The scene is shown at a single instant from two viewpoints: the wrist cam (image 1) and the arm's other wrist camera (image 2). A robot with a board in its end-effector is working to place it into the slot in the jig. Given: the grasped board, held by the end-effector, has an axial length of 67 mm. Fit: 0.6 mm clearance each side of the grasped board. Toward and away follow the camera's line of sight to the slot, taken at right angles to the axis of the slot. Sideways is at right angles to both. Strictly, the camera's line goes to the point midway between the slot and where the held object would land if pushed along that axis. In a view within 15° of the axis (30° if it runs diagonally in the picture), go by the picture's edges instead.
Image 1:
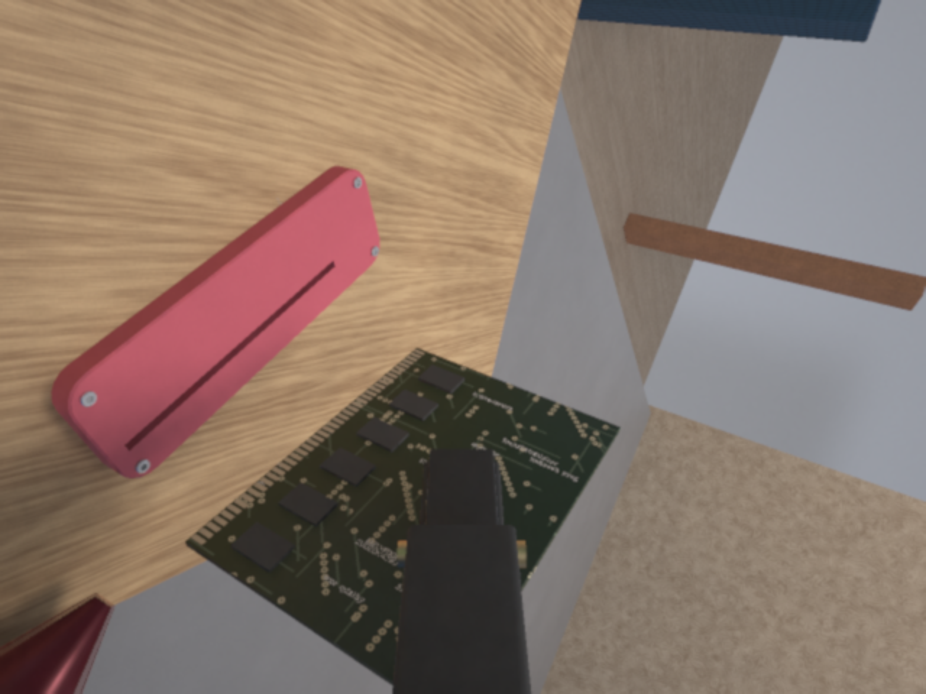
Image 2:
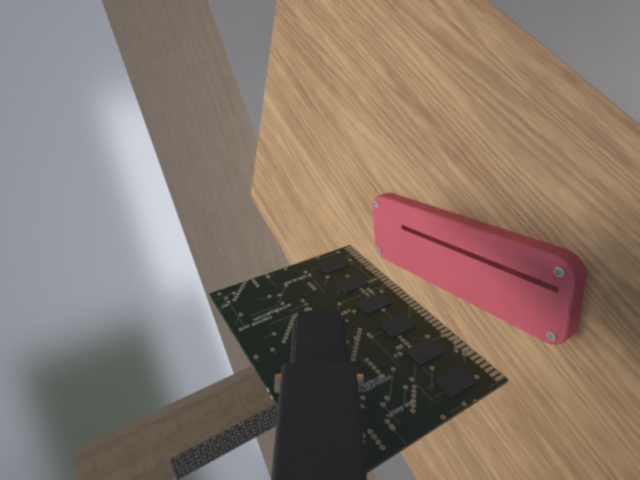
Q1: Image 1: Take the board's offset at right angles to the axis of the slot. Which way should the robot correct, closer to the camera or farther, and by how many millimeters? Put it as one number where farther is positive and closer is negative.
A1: +6.8 mm
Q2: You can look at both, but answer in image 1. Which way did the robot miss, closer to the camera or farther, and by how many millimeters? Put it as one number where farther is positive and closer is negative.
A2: -6.8 mm
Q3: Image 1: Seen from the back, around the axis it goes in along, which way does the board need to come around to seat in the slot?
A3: Counterclockwise
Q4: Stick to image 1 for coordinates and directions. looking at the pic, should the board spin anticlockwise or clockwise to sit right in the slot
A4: anticlockwise
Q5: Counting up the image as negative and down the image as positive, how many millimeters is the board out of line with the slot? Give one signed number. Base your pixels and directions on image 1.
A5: +12.7 mm
